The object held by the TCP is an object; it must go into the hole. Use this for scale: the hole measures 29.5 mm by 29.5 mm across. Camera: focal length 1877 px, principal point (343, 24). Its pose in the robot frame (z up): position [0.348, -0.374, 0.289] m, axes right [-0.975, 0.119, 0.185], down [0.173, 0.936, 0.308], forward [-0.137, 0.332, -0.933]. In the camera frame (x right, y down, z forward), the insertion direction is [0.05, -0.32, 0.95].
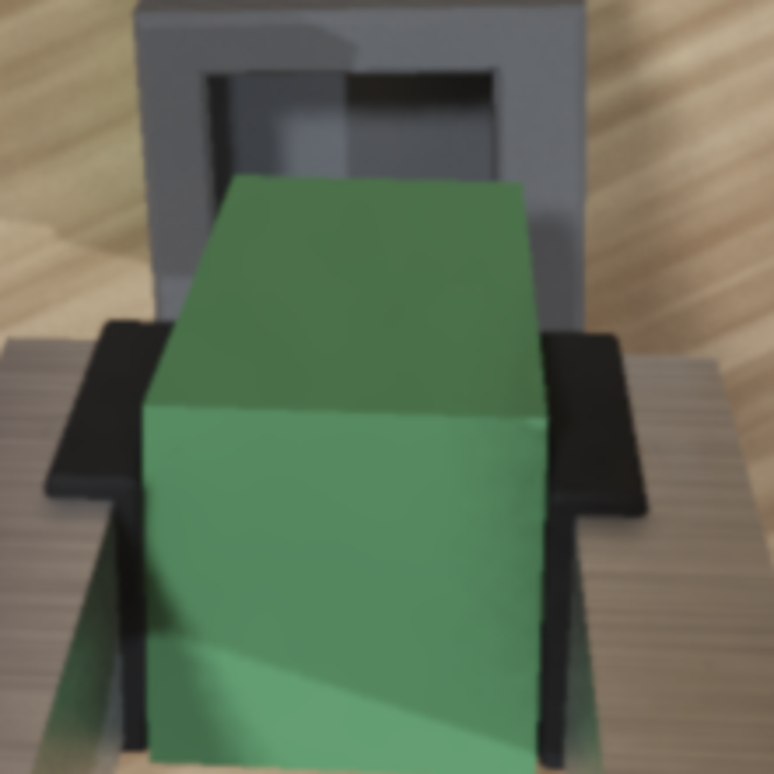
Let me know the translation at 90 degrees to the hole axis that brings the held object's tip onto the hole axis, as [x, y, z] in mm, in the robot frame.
[2.9, -1.2, -0.7]

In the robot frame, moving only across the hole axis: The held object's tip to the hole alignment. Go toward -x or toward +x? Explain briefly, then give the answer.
Move to the right ≈ -3.1 mm, along [-0.95, 0.20, 0.24]
Move further from the camera ≈ -0.6 mm, along [0.20, 0.98, -0.03]
x: -3.1 × -0.95 + -0.6 × 0.2 = 2.8 mm
So: +x

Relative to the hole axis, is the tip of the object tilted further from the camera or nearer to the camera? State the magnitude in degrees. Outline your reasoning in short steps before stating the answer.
If it were straight, the object would be seen about 28° from end-on
It's seen about 22° from end-on
Its tail end leans 28 - 22 = 6° nearer to the camera, so its tip points further from the camera
So: further, 6°

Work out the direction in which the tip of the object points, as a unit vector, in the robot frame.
[-0.23, 0.13, -0.96]

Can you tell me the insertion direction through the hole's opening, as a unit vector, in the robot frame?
[-0.24, 0.02, -0.97]

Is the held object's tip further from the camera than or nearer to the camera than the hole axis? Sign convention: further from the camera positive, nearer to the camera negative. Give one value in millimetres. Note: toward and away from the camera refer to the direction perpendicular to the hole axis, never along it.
0.6
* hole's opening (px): (354, 208)
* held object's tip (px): (375, 314)
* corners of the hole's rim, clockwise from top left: (206, 78), (494, 74), (497, 333), (222, 335)
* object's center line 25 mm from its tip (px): (362, 429)
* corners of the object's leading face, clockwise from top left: (234, 175), (522, 182), (514, 450), (235, 441)
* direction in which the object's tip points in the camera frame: [0.06, -0.22, 0.97]
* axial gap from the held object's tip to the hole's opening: 22.0 mm
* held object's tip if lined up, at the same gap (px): (343, 305)
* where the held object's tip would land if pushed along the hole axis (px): (383, 216)
